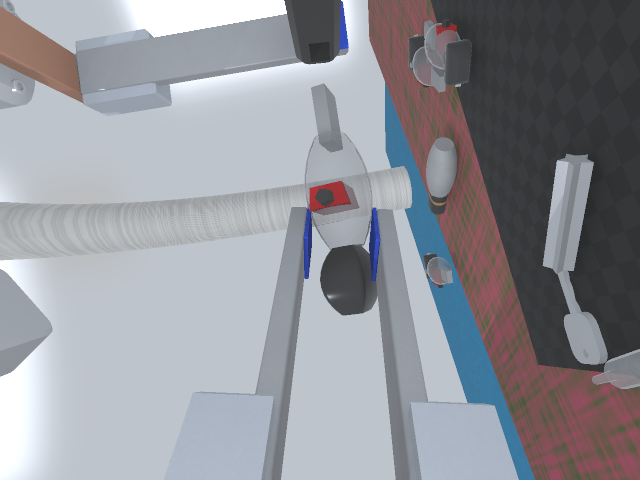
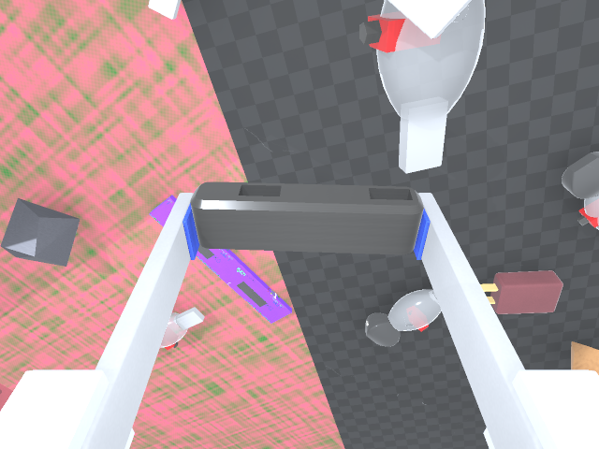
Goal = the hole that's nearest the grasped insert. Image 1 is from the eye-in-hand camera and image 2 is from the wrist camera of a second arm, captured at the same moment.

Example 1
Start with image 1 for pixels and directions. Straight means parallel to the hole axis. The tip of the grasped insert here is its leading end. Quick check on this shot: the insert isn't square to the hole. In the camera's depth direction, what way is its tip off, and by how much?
Away from the camera, 6.2°
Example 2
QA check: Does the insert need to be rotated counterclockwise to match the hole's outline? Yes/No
No
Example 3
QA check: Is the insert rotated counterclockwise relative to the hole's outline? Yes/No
Yes
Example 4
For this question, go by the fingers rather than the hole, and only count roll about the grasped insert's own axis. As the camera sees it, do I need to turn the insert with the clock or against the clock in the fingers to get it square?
with
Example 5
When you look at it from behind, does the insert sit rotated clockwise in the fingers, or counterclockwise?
counterclockwise
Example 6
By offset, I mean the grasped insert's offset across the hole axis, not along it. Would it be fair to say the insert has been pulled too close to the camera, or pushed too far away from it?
pushed
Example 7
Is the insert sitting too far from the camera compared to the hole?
Yes
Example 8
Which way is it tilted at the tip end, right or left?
left
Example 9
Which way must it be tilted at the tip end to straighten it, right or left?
right
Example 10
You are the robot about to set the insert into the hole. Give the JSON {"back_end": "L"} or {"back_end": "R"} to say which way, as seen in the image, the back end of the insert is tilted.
{"back_end": "R"}
